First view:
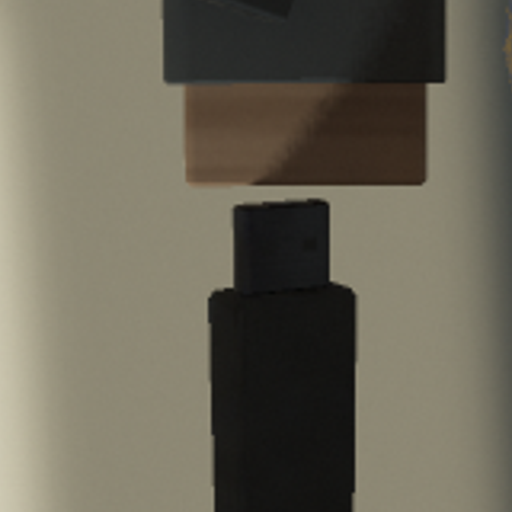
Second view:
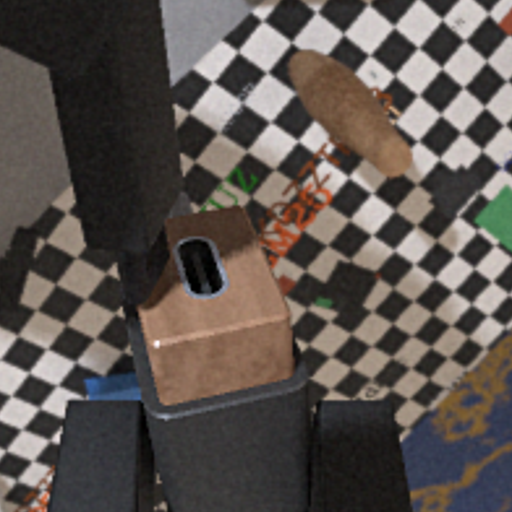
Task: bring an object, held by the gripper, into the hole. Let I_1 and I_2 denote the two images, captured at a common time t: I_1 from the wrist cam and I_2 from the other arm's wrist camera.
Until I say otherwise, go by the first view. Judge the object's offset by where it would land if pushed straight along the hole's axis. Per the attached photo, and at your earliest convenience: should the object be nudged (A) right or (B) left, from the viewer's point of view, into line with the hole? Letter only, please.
A
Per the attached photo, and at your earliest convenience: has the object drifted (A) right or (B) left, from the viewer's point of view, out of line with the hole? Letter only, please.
B
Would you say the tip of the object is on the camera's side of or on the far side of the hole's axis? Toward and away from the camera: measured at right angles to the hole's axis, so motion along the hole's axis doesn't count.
Camera's side
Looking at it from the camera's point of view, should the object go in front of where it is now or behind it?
behind
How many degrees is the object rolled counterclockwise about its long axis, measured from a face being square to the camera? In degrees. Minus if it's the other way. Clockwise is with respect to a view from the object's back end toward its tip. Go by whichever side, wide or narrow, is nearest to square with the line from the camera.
-28
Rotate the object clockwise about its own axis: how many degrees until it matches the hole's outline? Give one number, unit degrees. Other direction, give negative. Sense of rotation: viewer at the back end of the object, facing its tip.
-28
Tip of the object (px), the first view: [281, 202]
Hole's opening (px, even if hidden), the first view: [304, 177]
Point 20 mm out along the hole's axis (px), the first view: [305, 407]
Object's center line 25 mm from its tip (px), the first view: [284, 499]
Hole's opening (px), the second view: [200, 266]
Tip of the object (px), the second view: [147, 278]
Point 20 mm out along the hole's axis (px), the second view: [176, 79]
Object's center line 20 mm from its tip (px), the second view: [114, 85]
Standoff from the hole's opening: 1.4 mm
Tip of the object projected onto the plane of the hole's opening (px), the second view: [149, 289]
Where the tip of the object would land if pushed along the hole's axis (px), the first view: [281, 184]
